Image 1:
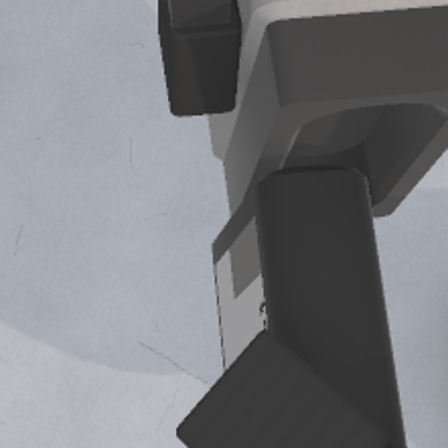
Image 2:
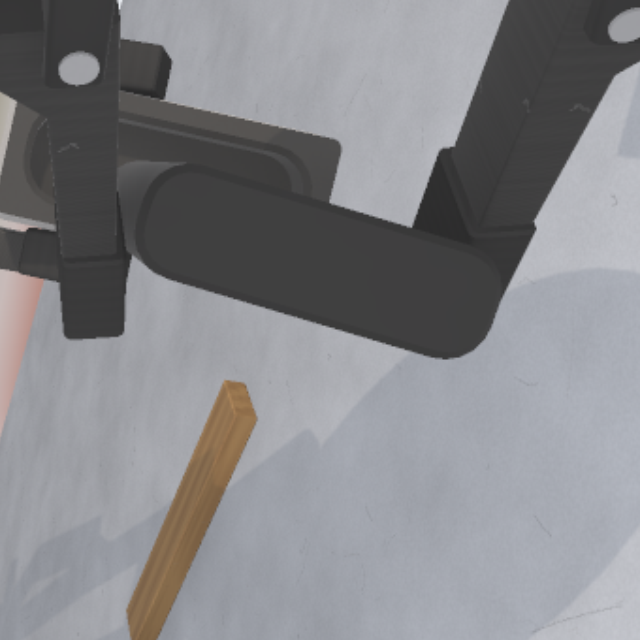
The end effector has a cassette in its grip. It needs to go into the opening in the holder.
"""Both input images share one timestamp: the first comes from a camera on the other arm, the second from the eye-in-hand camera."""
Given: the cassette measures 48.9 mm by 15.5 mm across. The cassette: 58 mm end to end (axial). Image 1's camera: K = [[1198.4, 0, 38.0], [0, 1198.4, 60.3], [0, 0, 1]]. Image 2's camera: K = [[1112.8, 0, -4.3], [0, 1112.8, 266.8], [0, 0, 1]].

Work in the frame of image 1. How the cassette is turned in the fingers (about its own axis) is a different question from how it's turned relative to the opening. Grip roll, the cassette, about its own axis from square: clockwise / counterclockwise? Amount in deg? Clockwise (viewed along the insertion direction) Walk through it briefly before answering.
Across its leading end, its midline runs from (237, 210) to (323, 206)
Square in the fingers, that would run from (237, 213) to (324, 203)
So it's rolled about 21° clockwise
=> Clockwise, 21°
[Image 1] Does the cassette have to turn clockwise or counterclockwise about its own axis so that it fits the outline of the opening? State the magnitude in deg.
Counterclockwise, 4°
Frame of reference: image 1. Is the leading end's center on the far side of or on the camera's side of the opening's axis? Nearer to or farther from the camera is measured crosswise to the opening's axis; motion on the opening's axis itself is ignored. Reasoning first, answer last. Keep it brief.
Leading end at (280, 208), opening at (343, 169)
Gap along the axis ≈ 1.4 mm
Pushed straight in, it lands at (279, 199)
Its miss has a component of 20.9 px away from the camera
Scale that way ≈ 1.81 px/mm
Offset = 20.9 / 1.81 = 11.5 mm
=> Far side
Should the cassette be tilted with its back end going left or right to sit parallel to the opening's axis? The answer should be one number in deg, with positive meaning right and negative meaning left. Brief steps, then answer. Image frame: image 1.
Leading end at (280, 208)
20 mm back along its center line: (296, 341)
If it were straight, that would be at (301, 340)
The difference has a component of 4.5 px left
At about 6.95 px/mm, that's 4.5 / 6.95 = 0.6 mm
Its back end leans asin(0.6 / 20) = 2° that way, so its leading end points right
=> 2
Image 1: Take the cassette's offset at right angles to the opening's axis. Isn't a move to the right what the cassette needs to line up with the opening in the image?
Yes
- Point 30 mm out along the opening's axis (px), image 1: (382, 384)
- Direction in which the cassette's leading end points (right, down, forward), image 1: [-0.04, -0.93, 0.36]
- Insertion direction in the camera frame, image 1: [-0.07, -0.92, 0.38]
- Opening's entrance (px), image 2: (167, 176)
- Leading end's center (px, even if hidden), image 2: (230, 231)
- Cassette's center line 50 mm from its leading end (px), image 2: (303, 257)
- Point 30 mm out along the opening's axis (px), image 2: (191, 173)
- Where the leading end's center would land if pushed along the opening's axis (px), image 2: (229, 231)
